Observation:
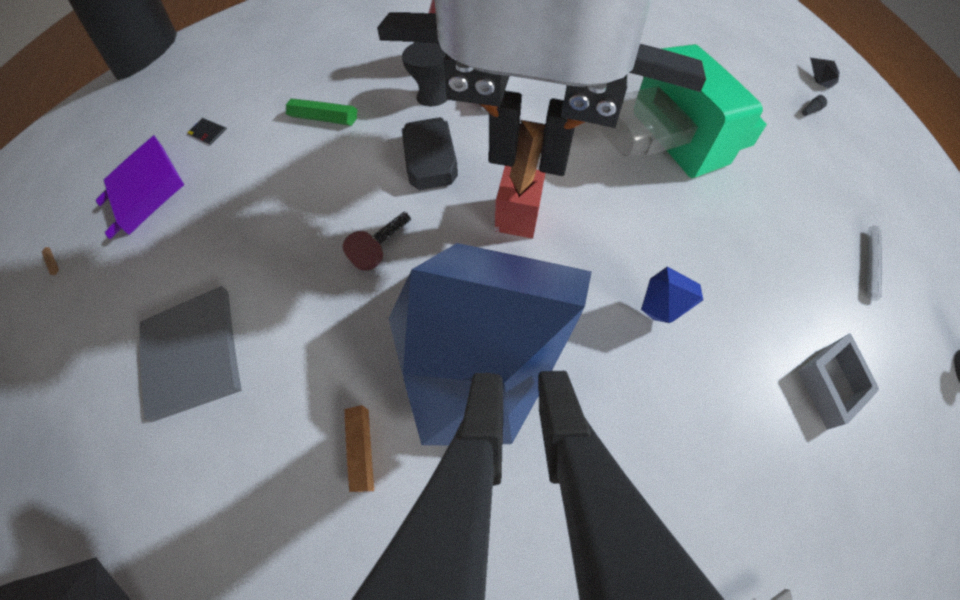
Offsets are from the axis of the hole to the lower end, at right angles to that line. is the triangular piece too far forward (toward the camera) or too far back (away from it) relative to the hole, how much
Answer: too far forward, 3 mm
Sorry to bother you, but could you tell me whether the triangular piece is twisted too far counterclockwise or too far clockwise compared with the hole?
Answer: Counterclockwise
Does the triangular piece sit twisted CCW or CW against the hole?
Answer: It sits twisted 5° CCW.
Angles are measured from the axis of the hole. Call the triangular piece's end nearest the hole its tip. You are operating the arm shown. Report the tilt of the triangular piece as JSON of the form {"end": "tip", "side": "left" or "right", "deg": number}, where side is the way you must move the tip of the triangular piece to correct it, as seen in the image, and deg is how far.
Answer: {"end": "tip", "side": "right", "deg": 5}
